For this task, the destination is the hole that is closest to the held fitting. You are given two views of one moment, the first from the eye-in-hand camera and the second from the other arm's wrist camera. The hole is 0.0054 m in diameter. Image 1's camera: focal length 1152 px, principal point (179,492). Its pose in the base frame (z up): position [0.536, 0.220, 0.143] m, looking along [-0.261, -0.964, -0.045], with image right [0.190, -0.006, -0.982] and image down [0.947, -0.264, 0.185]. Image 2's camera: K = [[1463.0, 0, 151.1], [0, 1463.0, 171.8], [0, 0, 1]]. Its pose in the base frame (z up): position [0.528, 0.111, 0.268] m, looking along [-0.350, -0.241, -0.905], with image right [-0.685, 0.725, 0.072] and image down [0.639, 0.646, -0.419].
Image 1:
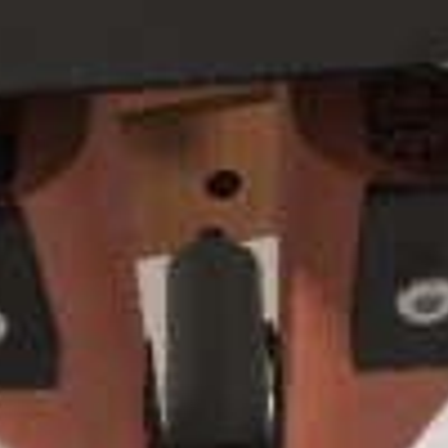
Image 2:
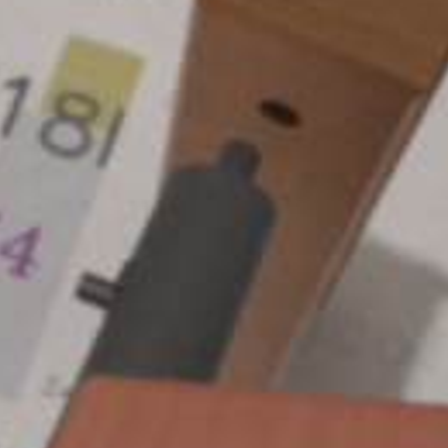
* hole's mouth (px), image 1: (223,184)
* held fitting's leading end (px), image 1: (211,238)
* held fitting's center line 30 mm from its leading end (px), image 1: (217,405)
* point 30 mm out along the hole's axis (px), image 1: (271,346)
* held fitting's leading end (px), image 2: (241,153)
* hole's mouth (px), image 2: (280,113)
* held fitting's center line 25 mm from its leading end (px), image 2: (162,341)
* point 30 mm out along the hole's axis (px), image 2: (168,341)
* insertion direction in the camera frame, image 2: [0.43, -0.81, 0.41]
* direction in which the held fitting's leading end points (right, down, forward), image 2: [0.35, -0.75, 0.56]
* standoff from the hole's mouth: 8.2 mm
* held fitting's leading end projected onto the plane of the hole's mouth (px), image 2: (270,94)
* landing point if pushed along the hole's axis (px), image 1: (200,198)

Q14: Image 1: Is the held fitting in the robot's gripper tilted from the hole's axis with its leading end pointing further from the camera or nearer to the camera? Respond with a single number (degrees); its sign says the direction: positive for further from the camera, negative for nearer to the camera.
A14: 6

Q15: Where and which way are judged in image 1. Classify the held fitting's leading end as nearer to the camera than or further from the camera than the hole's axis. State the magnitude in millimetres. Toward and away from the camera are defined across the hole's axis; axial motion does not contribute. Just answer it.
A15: further, 1.1 mm

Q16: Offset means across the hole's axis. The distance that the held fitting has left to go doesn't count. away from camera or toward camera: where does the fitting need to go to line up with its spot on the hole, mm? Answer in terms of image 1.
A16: toward camera, 1.1 mm

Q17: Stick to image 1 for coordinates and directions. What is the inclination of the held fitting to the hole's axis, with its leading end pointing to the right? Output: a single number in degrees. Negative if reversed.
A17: 9

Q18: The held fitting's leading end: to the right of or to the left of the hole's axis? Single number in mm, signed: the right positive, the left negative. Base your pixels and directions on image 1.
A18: -3.6

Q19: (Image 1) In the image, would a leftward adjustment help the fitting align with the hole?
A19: No

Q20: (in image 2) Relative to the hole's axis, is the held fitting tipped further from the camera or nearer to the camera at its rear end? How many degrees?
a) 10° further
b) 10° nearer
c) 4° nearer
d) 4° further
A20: b

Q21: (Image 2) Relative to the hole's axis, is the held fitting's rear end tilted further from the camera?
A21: no
